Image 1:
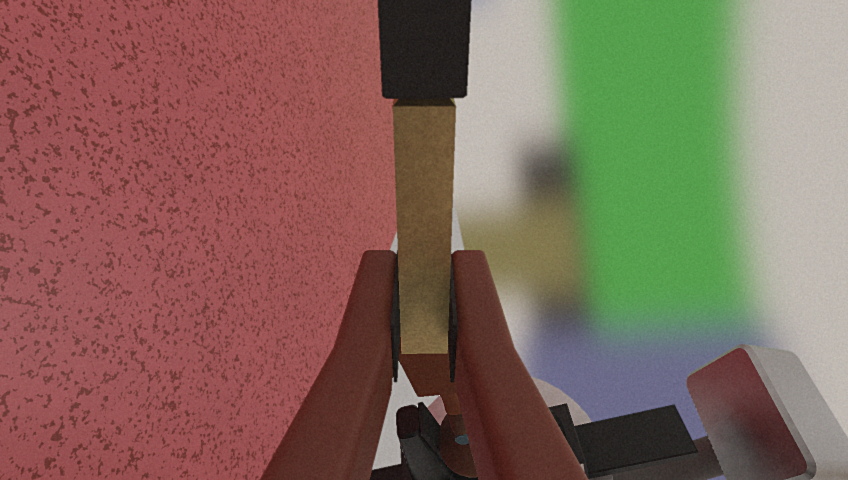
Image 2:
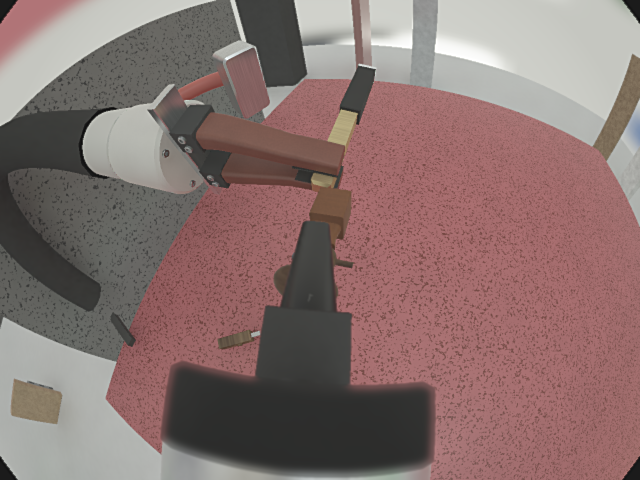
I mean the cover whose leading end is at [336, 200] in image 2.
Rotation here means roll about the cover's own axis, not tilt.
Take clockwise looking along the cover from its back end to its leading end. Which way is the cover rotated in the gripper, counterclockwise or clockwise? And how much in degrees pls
9° counterclockwise
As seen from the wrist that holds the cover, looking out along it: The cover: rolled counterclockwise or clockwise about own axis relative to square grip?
counterclockwise
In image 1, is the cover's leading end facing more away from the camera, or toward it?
toward
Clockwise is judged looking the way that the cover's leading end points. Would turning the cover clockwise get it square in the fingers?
yes
